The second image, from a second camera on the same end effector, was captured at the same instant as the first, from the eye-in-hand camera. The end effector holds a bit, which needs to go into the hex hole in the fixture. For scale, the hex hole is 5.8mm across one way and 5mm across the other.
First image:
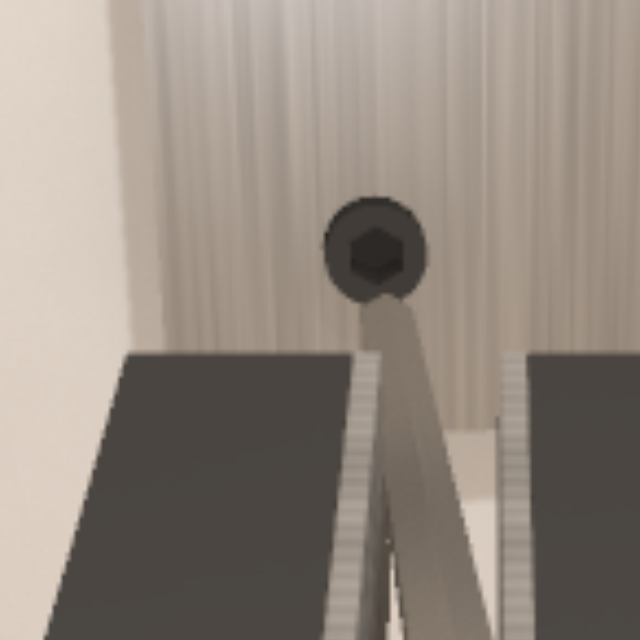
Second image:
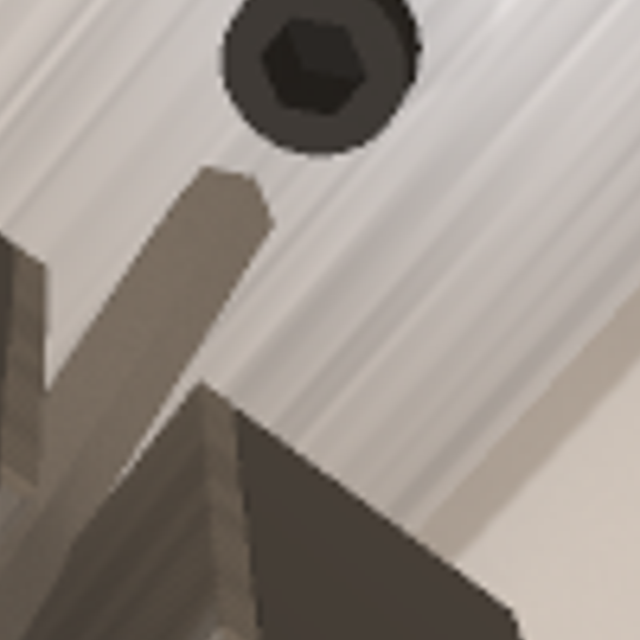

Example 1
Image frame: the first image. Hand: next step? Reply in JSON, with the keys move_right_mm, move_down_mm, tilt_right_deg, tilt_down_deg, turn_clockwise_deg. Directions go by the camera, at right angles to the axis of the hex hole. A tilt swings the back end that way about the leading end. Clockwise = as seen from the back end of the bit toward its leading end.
{"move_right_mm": 0.2, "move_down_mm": -0.2, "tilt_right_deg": 0, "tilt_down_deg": 0, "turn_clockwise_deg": 0}
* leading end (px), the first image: [386, 320]
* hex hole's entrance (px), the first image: [376, 256]
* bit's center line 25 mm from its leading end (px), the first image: [404, 415]
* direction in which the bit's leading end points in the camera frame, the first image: [-0.10, -0.36, 0.93]
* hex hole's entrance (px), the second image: [313, 66]
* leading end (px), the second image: [225, 211]
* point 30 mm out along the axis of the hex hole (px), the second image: [177, 275]
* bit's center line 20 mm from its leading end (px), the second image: [121, 372]
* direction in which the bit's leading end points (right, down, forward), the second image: [0.25, -0.32, 0.92]
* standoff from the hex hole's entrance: 21.6 mm
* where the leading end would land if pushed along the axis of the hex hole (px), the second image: [319, 66]
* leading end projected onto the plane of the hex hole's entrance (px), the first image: [374, 258]
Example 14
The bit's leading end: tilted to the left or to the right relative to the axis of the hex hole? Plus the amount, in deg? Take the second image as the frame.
0.0°
